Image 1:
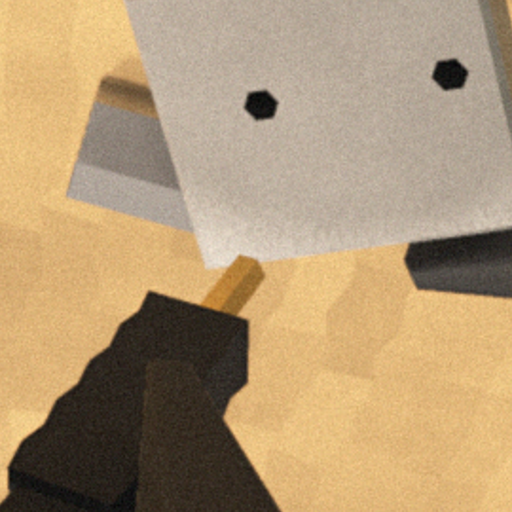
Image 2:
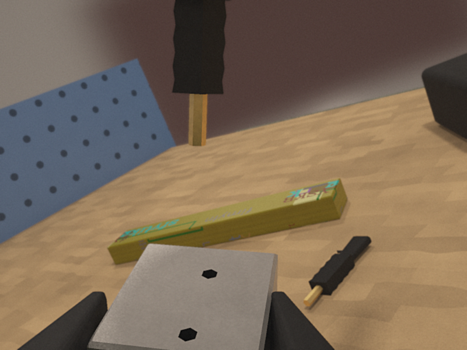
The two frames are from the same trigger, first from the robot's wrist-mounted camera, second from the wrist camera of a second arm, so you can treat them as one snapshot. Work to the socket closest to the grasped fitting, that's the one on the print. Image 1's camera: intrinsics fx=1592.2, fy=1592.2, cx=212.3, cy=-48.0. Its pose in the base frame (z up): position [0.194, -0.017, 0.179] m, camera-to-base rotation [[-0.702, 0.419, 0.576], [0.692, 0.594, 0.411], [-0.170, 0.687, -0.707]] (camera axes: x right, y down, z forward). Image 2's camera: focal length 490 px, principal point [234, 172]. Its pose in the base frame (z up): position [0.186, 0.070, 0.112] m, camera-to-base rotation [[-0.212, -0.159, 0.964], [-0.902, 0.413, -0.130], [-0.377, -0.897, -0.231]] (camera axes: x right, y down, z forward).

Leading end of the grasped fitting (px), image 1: [248, 270]
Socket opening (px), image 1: [261, 105]
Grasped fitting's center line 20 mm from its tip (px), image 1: [147, 402]
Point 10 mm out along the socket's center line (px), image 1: [243, 146]
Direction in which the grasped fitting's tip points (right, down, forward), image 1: [0.42, -0.36, 0.83]
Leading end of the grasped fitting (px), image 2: [197, 145]
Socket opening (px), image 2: [209, 273]
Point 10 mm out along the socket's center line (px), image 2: [208, 239]
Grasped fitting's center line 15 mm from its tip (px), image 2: [199, 71]
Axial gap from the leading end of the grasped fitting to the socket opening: 3.59 cm
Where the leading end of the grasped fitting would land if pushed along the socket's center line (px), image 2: [203, 287]
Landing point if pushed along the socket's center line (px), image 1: [309, 99]
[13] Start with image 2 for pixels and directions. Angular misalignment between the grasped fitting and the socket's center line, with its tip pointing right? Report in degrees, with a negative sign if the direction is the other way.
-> -4
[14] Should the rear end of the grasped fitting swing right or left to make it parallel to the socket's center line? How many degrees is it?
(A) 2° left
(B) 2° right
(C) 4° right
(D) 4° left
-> D
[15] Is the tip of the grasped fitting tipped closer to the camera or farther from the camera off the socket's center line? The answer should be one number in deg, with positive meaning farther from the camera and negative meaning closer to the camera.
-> -12
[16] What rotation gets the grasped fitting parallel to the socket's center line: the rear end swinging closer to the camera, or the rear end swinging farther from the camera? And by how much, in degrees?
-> 12° closer
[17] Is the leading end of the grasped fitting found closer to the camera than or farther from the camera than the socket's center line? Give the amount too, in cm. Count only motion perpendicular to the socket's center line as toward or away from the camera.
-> 0.54 cm closer
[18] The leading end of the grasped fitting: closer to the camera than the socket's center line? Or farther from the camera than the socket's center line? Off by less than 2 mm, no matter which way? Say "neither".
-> Closer
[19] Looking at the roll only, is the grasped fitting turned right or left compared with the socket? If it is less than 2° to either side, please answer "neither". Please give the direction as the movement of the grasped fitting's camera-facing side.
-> Left
